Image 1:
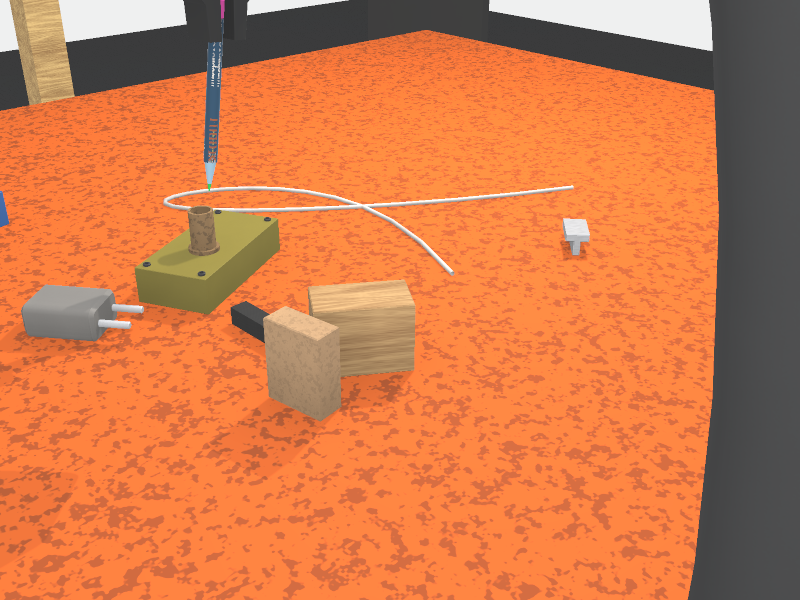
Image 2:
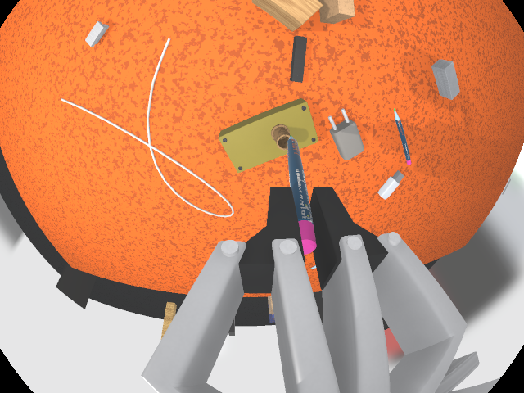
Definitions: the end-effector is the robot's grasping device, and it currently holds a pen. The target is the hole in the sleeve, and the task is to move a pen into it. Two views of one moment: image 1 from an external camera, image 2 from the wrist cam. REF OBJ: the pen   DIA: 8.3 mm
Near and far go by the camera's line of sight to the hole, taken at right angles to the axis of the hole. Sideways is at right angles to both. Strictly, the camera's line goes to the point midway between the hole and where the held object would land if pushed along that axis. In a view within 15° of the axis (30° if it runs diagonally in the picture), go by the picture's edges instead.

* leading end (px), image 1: (209, 190)
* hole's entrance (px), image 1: (200, 210)
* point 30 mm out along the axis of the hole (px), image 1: (195, 164)
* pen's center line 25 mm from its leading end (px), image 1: (210, 150)
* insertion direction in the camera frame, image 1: [-0.01, 0.88, 0.47]
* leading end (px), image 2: (290, 135)
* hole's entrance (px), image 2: (284, 142)
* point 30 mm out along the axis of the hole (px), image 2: (291, 156)
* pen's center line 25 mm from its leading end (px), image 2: (292, 147)
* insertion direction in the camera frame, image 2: [-0.07, -0.58, 0.81]
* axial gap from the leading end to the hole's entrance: 16.8 mm
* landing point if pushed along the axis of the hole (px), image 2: (286, 129)
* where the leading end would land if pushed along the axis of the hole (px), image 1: (211, 216)

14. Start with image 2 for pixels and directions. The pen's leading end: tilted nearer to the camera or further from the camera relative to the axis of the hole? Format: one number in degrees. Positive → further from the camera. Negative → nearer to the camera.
5.0

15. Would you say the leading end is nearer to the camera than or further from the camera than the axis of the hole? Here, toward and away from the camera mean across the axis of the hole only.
nearer

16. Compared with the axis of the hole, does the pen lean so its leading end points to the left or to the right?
right

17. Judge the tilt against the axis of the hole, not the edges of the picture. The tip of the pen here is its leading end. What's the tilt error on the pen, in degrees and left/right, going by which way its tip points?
7.7° right

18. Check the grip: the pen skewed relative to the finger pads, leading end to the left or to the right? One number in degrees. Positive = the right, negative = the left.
5.0

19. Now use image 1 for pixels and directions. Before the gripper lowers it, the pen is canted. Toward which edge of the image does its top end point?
Right

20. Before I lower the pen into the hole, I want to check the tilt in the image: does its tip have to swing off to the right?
Yes
